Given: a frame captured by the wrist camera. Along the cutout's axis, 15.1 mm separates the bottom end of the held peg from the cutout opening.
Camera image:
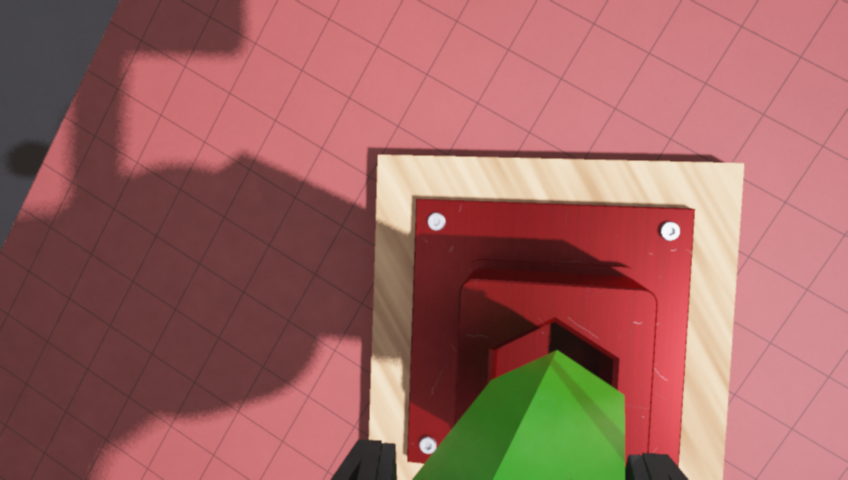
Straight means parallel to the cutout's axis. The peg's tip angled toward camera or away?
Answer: away
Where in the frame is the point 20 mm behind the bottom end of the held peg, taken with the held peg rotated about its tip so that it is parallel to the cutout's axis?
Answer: (561, 474)
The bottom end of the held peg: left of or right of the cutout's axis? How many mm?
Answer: left, 0.4 mm
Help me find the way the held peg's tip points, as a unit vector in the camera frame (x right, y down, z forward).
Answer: [0.32, -0.04, 0.95]
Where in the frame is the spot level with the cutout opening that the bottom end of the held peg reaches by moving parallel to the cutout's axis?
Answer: (550, 397)
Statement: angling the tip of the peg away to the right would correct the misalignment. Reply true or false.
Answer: false
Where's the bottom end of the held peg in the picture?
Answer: (554, 424)
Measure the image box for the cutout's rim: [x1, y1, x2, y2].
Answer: [491, 326, 613, 452]
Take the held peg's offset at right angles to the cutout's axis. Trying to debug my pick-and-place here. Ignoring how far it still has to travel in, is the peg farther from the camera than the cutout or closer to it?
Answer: Farther
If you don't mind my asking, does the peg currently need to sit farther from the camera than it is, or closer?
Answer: closer
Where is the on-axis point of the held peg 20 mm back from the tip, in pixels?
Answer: (539, 470)
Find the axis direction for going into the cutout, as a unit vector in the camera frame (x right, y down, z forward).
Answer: [0.17, -0.05, 0.98]
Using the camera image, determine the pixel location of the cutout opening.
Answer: (551, 389)
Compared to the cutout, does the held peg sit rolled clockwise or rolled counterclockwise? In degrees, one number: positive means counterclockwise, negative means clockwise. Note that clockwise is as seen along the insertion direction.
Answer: 1
